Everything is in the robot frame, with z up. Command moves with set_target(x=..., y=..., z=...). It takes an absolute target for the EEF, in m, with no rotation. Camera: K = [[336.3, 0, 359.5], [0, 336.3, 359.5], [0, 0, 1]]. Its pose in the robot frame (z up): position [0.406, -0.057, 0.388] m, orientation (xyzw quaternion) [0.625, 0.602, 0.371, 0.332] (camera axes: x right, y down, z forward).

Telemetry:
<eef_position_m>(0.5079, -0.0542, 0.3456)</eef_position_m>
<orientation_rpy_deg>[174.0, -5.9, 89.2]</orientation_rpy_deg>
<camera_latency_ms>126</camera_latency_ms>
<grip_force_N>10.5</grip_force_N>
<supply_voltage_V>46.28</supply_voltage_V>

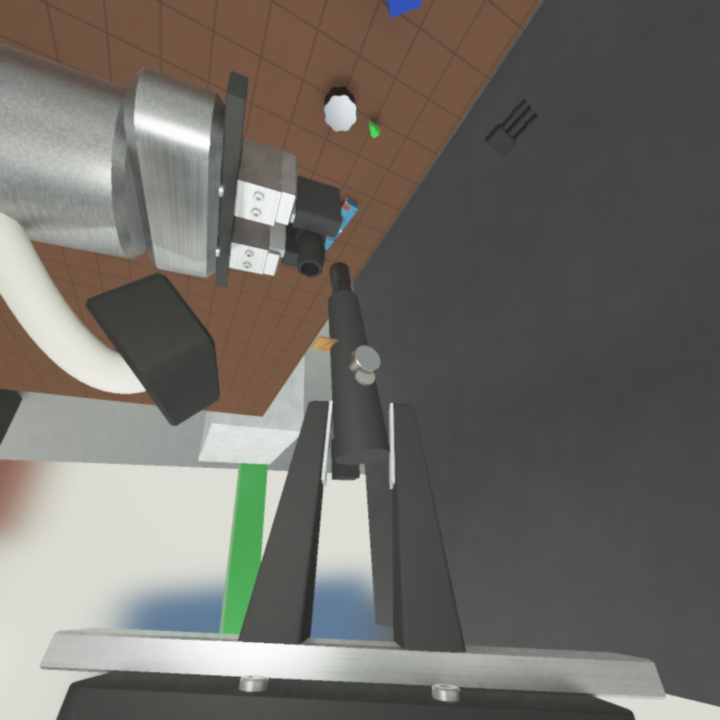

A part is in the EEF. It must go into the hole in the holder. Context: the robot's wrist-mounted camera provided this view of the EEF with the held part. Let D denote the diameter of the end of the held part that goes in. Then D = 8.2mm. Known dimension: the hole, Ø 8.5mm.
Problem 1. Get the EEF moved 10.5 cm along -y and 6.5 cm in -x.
set_target(x=0.4429, y=-0.1592, z=0.3456)
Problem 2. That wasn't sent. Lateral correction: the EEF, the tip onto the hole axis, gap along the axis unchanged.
set_target(x=0.5185, y=-0.0680, z=0.3448)
